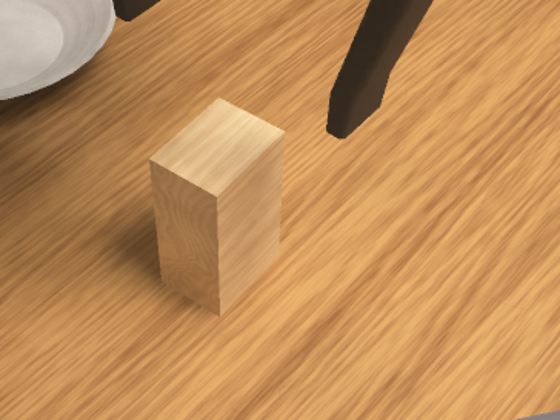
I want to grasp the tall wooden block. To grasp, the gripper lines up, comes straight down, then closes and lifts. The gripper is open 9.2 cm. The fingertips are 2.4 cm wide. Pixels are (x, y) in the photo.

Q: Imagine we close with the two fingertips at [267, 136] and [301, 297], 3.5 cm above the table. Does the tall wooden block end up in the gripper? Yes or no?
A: No
